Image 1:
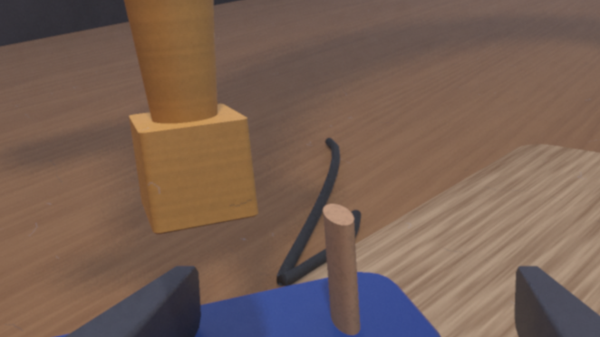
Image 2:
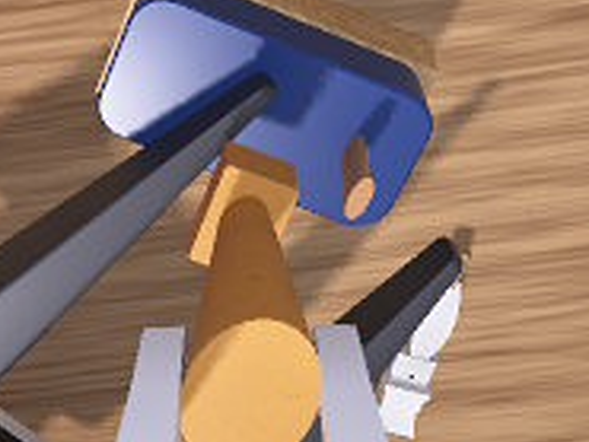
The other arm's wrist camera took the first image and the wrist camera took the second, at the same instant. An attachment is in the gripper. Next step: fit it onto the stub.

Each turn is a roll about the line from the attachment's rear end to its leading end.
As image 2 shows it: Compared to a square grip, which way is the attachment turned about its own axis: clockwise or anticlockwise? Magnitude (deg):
Clockwise, 22°

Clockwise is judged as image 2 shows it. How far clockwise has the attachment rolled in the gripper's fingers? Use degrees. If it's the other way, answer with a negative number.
22

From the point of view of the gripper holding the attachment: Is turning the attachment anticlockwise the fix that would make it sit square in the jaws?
Yes

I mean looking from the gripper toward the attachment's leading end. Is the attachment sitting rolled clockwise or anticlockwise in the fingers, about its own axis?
Clockwise
